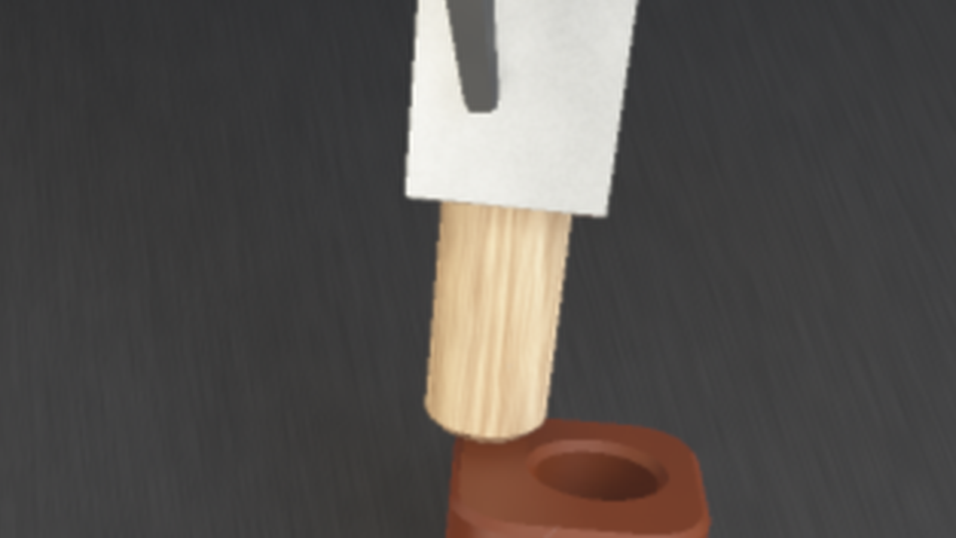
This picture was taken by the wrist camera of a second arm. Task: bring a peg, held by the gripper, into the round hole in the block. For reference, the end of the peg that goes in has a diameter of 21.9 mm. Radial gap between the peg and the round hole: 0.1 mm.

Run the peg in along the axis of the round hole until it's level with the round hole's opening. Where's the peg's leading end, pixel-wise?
(483, 427)
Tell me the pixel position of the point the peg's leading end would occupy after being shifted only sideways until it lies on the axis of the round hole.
(598, 459)
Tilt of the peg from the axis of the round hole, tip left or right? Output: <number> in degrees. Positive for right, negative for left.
-1
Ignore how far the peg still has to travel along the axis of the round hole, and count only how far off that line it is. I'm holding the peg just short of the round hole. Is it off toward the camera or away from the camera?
It's off away from the camera.
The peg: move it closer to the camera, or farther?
Closer
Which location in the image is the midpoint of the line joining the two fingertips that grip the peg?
(522, 85)
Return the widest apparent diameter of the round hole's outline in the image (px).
125 px
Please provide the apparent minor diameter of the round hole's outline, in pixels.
52 px
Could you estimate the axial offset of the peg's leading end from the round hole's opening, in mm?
2 mm
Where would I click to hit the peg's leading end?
(484, 418)
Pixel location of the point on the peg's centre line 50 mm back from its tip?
(513, 142)
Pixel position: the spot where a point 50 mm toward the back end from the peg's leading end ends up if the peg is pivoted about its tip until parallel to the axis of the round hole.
(512, 135)
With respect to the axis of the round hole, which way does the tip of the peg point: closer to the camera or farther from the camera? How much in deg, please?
Farther, 4 deg
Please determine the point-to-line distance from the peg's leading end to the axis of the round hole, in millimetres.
25 mm
